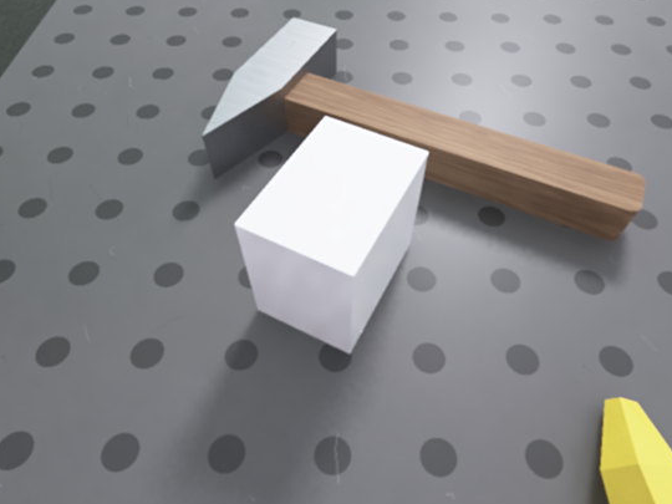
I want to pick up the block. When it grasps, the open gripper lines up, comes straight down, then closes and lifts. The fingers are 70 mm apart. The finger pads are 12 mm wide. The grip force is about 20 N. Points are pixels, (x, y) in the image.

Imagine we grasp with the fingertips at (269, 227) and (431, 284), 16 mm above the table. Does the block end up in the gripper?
Yes.
